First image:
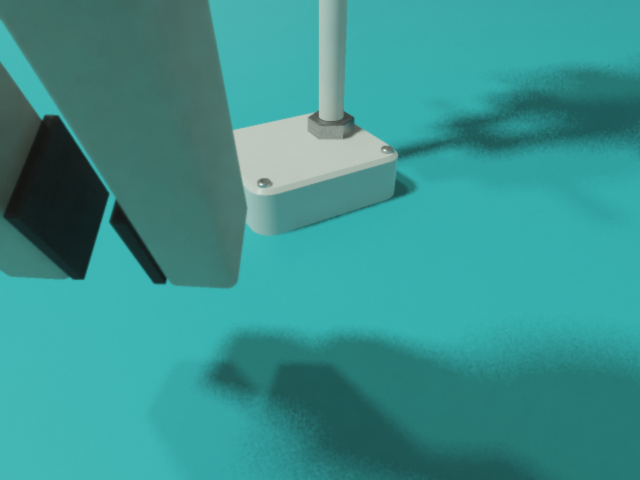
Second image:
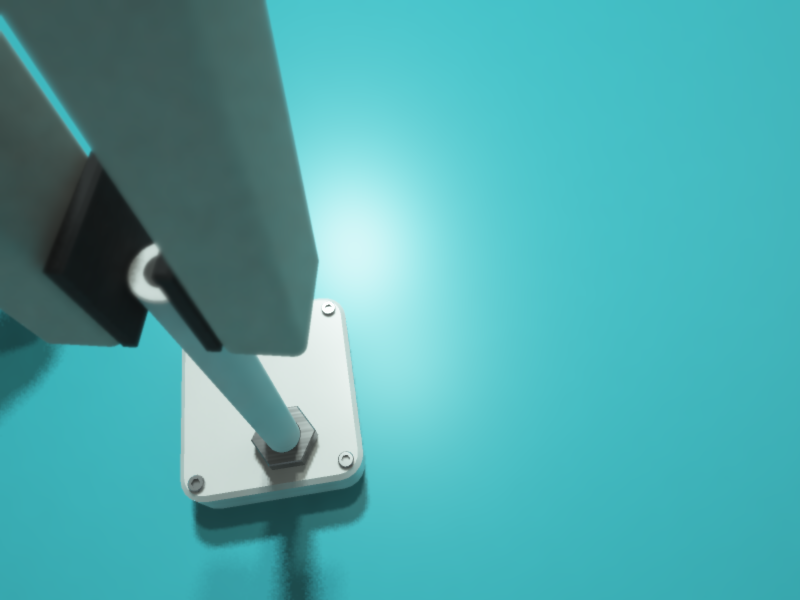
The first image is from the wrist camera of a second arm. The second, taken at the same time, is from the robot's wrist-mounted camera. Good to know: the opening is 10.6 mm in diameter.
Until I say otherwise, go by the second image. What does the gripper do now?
It's lined up and straight, so guide it straight in.
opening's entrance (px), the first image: x=330, y=116
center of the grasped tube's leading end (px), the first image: x=331, y=116
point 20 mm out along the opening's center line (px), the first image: x=331, y=67
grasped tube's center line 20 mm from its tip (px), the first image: x=332, y=67
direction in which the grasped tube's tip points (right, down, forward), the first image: [0.01, 0.80, 0.60]
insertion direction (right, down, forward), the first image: [0.01, 0.80, 0.60]
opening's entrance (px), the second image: x=283, y=435
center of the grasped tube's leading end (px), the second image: x=283, y=435
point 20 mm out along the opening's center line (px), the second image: x=271, y=417
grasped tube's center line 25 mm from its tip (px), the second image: x=267, y=413
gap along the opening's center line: 0.2 mm
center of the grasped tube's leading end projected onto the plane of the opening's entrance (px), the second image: x=283, y=435
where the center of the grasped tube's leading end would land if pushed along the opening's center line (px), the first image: x=331, y=116
